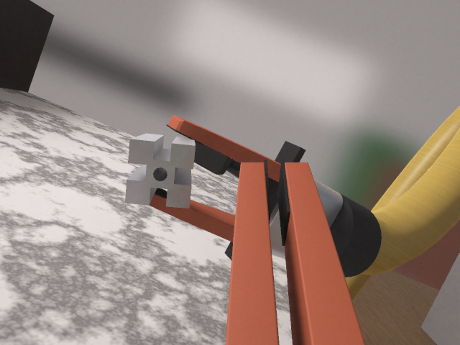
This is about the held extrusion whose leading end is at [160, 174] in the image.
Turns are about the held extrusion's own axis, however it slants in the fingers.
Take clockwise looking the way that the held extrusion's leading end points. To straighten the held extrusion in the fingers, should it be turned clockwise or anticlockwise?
anticlockwise
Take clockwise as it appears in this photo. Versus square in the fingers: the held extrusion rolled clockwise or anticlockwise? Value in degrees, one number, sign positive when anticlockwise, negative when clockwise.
22
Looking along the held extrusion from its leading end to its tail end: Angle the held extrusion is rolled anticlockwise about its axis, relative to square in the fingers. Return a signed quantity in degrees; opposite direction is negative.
22
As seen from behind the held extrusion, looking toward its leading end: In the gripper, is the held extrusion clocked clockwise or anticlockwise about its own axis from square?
clockwise
